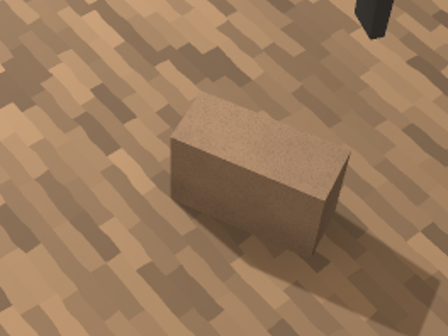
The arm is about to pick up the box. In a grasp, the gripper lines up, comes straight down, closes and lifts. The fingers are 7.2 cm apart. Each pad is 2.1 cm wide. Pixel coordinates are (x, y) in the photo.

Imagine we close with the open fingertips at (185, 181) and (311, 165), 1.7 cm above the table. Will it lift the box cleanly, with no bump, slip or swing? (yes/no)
no
